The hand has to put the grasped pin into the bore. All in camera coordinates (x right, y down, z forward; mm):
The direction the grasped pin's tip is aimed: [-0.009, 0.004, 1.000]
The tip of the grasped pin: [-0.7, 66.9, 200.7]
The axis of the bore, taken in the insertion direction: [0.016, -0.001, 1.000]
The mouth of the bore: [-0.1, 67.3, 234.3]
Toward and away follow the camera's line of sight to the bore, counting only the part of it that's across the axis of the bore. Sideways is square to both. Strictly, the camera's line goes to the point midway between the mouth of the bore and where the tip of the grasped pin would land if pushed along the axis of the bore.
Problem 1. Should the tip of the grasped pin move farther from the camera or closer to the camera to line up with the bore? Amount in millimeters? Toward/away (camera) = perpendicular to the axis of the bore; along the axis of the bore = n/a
0 mm
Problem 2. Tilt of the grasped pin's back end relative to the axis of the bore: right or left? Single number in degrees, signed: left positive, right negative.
-1
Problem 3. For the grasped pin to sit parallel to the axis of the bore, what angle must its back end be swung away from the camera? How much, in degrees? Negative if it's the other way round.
0
